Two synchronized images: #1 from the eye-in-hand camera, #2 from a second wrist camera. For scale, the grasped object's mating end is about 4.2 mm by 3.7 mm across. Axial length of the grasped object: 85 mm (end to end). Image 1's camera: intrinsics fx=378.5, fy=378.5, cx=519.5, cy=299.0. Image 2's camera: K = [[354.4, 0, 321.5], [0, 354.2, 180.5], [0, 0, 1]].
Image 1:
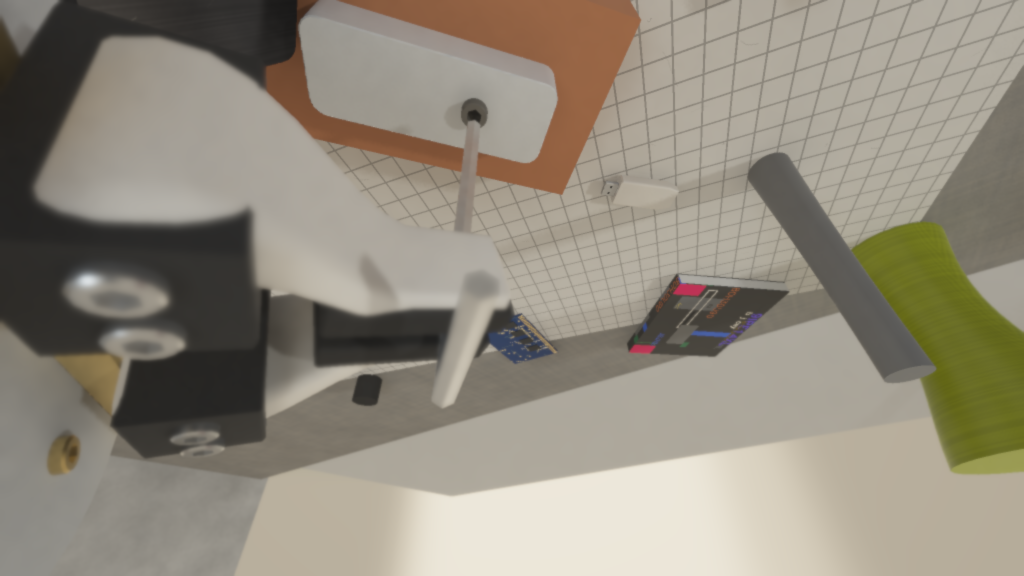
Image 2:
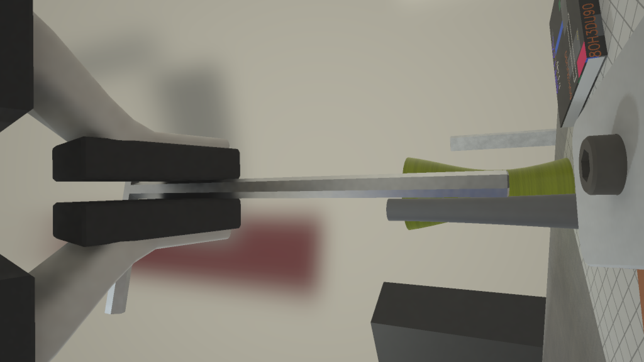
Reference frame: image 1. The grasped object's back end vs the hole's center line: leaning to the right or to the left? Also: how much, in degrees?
0°
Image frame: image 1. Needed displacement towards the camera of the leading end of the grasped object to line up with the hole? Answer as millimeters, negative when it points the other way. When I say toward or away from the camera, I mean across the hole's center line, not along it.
-2.4
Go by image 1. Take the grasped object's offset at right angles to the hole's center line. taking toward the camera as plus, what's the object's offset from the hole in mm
+2.4 mm
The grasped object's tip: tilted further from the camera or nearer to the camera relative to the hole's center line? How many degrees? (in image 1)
0°
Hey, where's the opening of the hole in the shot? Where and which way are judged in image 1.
x=474, y=117
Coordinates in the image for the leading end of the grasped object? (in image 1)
x=473, y=126
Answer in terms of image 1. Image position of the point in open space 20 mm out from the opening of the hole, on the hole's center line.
x=470, y=152
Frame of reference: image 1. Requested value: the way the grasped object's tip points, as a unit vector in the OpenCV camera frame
[-0.02, -0.80, 0.60]
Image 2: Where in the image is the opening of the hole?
x=585, y=165
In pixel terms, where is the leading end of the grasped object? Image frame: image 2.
x=508, y=183
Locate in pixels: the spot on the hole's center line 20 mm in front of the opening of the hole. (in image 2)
x=439, y=170
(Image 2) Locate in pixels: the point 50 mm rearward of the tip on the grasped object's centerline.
x=241, y=188
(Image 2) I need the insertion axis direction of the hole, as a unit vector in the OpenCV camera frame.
[0.91, -0.02, -0.41]
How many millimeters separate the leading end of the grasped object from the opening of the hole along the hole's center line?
9.8 mm
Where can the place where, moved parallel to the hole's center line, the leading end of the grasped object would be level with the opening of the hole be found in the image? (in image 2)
x=586, y=181
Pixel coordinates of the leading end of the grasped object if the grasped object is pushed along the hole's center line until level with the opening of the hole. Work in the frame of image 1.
x=475, y=109
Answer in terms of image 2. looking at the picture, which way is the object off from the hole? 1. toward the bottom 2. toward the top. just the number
1
